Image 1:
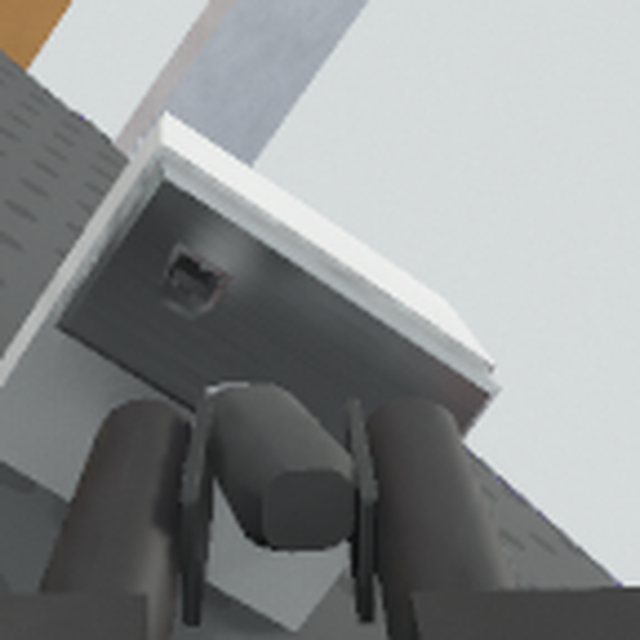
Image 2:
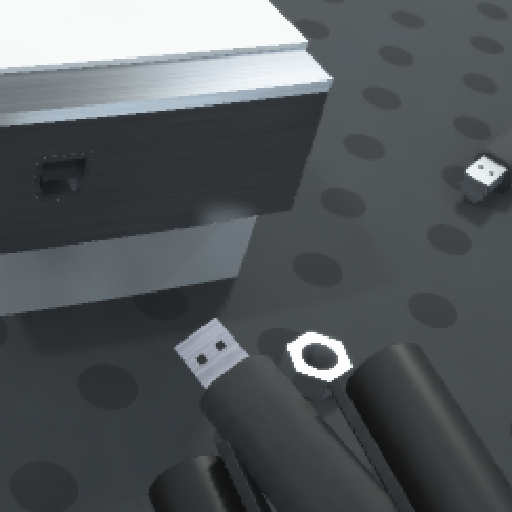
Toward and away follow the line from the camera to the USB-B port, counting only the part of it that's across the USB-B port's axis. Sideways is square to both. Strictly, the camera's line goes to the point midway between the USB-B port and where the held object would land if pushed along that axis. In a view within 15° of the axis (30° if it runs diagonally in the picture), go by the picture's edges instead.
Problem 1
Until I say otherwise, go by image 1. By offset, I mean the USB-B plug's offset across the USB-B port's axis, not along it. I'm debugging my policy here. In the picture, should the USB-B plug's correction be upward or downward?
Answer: Upward

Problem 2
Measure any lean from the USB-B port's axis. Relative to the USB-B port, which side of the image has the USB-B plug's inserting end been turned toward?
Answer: Left

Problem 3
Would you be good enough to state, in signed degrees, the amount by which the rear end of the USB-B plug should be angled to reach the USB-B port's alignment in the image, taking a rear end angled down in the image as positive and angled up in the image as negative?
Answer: +8°

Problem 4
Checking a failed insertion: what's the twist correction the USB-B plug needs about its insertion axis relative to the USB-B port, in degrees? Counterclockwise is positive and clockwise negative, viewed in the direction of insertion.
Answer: -35°

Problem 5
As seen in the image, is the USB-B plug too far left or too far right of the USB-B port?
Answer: Too far right
